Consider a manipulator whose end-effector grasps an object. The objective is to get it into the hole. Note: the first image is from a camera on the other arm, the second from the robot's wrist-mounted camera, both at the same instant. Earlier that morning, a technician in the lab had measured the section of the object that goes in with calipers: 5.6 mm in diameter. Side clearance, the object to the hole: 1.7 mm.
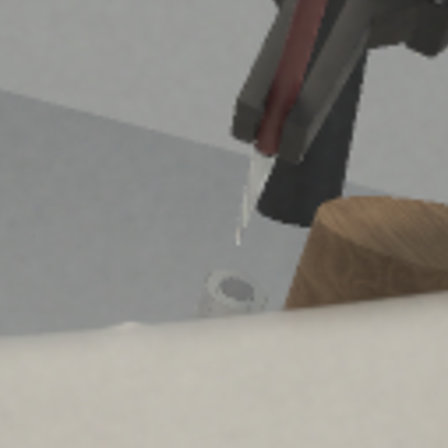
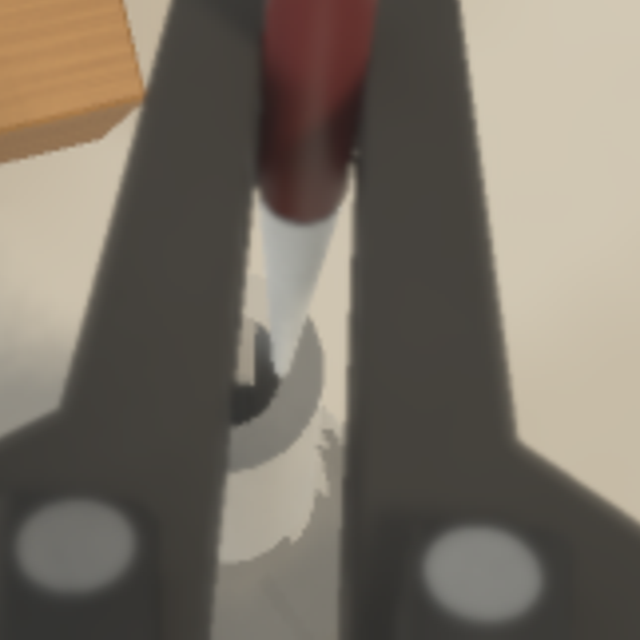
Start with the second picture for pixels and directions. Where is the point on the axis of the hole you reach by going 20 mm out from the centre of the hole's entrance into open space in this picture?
[221, 280]

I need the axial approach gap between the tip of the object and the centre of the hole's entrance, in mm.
10.3 mm

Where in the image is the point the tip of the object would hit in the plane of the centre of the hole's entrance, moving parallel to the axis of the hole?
[279, 409]

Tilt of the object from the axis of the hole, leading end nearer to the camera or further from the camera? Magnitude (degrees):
Nearer, 6°

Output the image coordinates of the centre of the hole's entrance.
[223, 368]

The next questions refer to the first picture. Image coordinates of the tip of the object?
[236, 242]

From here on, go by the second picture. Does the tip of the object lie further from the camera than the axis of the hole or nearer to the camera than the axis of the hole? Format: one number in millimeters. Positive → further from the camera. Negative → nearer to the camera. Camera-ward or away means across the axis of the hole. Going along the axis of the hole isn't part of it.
-3.1

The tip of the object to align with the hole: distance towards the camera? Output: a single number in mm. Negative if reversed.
-3.1

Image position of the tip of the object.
[281, 368]

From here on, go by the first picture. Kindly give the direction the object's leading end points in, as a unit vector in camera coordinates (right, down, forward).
[-0.15, 0.81, 0.57]

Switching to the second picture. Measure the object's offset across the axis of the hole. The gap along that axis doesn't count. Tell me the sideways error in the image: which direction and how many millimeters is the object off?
Right, 4.3 mm

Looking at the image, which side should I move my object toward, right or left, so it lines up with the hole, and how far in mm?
Left, 4.3 mm

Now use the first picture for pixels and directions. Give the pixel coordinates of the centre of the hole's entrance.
[236, 289]

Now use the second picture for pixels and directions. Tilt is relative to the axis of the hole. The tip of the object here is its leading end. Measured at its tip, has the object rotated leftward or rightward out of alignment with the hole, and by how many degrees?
Leftward, 2°

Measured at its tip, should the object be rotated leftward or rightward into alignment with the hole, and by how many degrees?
Rightward, 2°

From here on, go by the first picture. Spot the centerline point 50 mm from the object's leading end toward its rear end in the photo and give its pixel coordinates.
[291, 68]

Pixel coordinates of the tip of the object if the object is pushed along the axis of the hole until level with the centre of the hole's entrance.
[223, 275]

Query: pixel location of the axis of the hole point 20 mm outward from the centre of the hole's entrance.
[262, 223]

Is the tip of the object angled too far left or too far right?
Too far right

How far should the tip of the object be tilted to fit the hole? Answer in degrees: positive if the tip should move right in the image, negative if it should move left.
-2°
